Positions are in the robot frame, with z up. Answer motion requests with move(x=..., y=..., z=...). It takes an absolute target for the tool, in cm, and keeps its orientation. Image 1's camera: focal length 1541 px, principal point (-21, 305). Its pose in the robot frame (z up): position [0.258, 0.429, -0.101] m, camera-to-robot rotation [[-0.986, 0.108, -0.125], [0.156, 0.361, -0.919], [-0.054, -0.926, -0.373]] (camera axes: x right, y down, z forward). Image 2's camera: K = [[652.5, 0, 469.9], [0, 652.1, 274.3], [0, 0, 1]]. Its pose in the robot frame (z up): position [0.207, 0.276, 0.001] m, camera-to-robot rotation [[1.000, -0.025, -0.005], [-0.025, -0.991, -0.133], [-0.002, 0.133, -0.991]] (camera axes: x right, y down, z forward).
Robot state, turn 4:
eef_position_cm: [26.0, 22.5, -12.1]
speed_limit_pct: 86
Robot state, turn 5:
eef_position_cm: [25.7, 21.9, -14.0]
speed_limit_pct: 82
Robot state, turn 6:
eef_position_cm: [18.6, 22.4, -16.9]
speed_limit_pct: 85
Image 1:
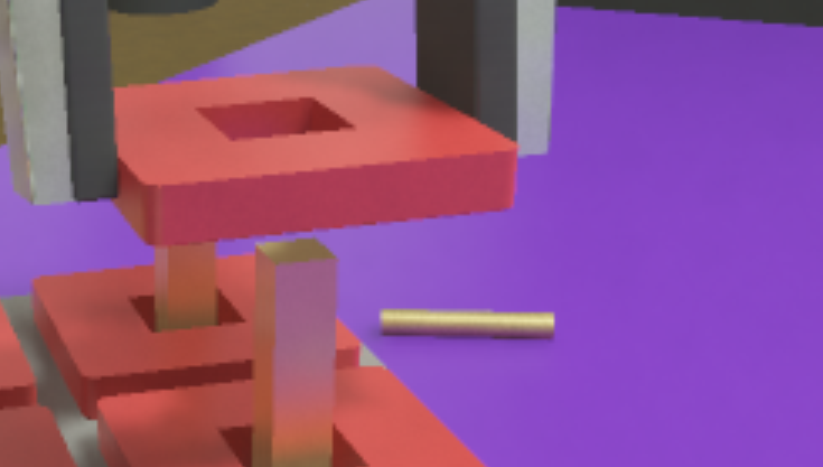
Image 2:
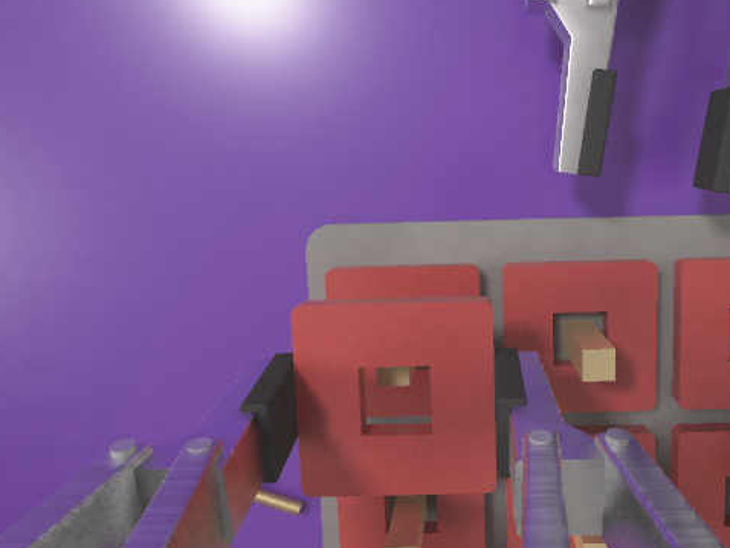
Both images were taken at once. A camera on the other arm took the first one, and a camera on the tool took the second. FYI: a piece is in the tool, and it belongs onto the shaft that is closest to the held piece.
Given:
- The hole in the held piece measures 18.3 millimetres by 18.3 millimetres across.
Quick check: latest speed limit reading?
85%
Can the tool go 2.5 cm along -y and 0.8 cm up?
move(x=18.6, y=19.9, z=-16.1)
